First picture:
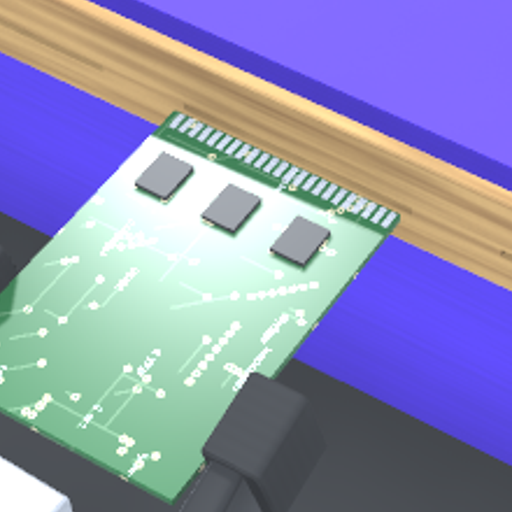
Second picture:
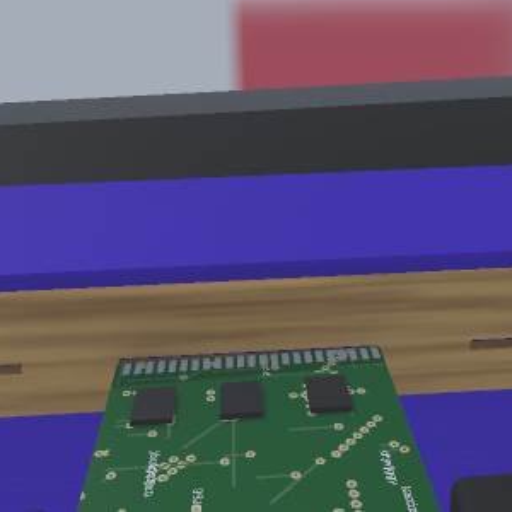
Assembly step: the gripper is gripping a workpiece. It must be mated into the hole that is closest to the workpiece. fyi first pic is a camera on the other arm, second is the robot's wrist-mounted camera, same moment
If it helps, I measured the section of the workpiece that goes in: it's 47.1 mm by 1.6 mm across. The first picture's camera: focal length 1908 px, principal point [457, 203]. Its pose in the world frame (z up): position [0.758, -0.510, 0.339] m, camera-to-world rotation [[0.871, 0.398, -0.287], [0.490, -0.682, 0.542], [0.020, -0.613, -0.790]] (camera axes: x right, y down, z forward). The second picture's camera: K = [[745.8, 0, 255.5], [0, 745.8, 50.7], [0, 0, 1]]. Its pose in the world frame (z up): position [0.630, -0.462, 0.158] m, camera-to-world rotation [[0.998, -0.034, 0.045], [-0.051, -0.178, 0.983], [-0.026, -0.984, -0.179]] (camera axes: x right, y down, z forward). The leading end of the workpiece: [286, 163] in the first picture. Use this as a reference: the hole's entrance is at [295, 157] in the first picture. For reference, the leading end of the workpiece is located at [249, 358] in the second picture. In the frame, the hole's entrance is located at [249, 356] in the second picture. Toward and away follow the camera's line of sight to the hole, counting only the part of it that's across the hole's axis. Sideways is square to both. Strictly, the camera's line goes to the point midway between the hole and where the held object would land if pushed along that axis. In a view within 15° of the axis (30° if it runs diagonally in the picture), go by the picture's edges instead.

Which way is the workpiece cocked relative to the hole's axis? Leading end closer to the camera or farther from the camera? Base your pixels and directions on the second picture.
farther
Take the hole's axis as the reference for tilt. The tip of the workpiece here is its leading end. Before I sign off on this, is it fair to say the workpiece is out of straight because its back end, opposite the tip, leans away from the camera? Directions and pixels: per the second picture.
No
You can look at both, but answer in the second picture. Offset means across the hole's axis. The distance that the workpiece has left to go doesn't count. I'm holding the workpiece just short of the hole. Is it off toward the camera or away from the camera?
It's off toward the camera.
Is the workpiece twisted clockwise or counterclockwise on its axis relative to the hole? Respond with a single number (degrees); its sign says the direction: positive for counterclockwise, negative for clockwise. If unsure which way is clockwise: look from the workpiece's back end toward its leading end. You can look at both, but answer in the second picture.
1
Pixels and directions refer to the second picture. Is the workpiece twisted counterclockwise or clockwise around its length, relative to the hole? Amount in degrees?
1 degree counterclockwise
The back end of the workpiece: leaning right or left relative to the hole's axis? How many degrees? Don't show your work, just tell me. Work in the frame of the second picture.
1 degree left
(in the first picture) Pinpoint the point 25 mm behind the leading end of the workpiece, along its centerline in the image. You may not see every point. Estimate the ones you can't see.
[202, 258]
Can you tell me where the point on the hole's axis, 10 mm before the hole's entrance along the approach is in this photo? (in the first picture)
[264, 196]
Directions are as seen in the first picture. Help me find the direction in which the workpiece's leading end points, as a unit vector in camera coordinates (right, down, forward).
[0.50, -0.65, 0.57]
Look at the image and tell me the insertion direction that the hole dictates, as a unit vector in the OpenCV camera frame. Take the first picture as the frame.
[0.49, -0.68, 0.54]
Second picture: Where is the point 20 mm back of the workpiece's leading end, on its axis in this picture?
[252, 429]
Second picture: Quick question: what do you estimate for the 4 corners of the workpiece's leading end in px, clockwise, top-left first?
[120, 362], [376, 346], [377, 354], [120, 371]
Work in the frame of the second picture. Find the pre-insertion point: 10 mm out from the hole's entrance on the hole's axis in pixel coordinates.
[251, 390]
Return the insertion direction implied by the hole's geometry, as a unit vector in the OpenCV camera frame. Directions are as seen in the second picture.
[-0.05, -0.18, 0.98]
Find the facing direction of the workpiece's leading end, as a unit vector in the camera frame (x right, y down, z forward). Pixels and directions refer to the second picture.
[-0.03, -0.13, 0.99]
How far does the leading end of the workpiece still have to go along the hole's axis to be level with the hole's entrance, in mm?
2.9 mm
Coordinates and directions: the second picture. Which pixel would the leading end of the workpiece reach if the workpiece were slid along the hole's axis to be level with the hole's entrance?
[248, 349]
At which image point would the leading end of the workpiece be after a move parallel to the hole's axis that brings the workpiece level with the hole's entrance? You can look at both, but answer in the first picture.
[294, 152]
